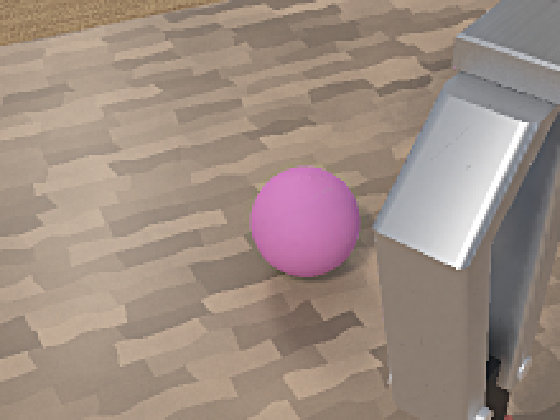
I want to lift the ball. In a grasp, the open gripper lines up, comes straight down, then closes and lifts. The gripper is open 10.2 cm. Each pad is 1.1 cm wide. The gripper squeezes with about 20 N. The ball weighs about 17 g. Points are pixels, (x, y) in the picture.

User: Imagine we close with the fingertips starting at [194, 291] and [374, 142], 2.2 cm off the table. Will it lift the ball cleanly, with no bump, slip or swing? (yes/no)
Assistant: yes
